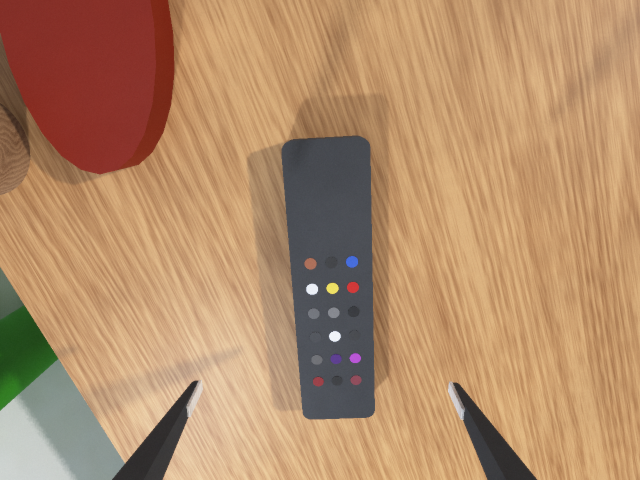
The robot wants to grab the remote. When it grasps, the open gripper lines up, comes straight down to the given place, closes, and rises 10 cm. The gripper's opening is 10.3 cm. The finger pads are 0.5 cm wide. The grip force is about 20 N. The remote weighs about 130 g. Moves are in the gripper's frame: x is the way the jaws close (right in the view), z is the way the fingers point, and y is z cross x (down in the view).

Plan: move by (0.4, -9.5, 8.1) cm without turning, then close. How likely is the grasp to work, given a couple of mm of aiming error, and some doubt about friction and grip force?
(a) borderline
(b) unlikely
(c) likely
a

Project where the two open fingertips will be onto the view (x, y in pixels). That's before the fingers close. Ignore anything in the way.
(237, 141) and (427, 141)

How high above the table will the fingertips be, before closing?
1.2 cm
